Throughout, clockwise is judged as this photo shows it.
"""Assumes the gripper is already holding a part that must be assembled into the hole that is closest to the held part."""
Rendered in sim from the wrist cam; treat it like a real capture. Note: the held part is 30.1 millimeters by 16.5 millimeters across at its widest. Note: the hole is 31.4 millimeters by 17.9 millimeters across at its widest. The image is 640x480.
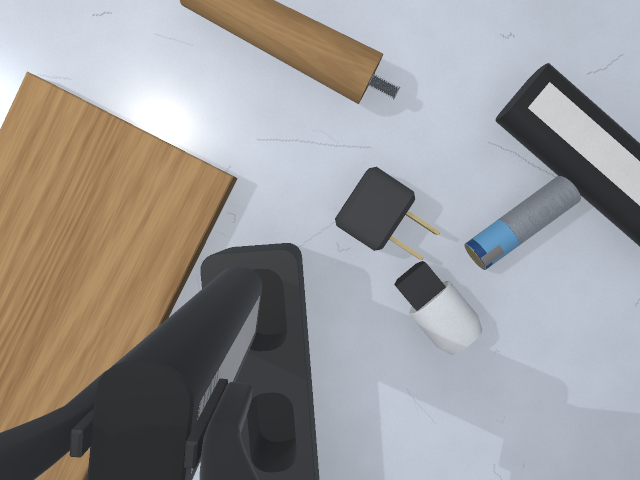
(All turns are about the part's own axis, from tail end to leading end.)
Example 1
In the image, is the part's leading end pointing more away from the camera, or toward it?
Away
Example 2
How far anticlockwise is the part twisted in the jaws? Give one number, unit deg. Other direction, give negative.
-2
